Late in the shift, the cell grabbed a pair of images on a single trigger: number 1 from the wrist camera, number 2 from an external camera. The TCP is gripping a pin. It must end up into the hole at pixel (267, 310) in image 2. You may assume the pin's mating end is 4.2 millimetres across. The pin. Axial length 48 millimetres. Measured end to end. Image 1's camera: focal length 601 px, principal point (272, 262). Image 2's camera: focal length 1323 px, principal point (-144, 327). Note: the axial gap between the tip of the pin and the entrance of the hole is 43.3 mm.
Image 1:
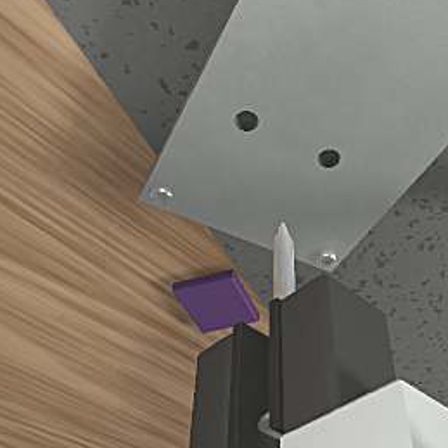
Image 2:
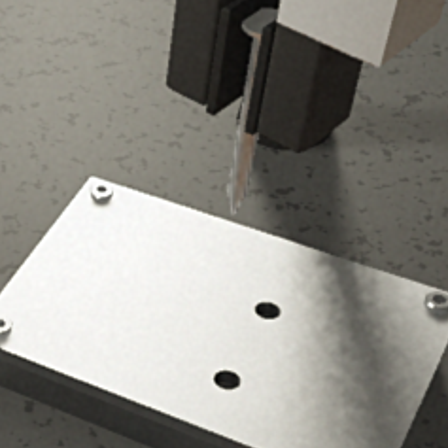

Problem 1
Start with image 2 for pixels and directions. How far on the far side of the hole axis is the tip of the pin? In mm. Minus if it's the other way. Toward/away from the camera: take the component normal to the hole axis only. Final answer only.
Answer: -18

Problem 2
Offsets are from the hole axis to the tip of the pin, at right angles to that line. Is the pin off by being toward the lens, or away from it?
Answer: Toward the lens, 18 mm.

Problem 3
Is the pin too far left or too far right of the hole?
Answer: left

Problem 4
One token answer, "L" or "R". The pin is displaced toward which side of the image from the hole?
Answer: L
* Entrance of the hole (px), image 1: (329, 158)
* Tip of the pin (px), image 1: (282, 223)
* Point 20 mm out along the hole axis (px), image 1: (334, 205)
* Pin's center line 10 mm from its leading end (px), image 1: (283, 257)
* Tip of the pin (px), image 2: (233, 214)
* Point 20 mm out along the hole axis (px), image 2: (280, 249)
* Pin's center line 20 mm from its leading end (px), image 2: (246, 139)
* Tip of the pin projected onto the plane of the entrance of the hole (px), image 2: (208, 352)
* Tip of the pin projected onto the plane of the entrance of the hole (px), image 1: (279, 110)
